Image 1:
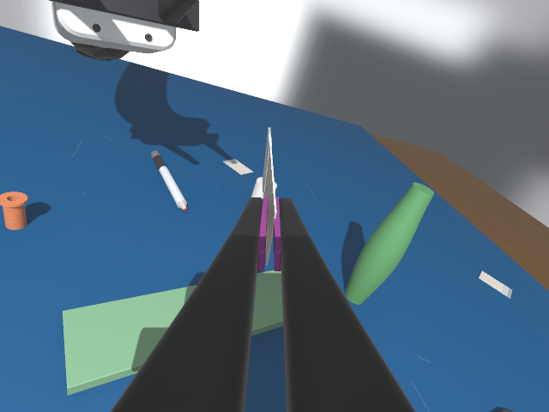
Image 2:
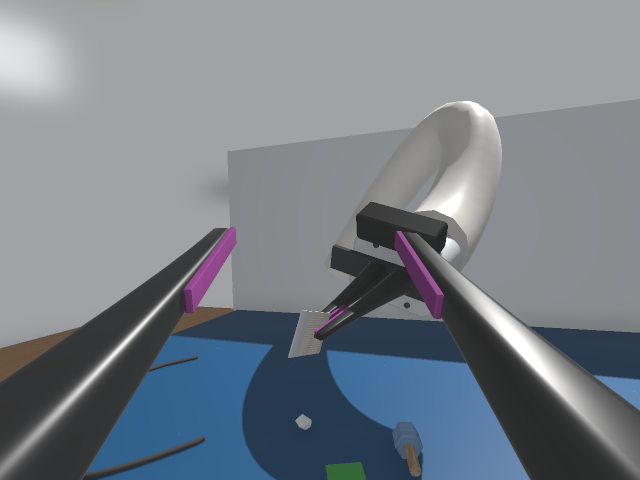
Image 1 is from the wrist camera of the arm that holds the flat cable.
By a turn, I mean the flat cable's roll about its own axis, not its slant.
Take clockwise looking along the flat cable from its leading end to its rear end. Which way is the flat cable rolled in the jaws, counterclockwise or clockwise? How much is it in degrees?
Counterclockwise, 5°

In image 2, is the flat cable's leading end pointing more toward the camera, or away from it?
Toward
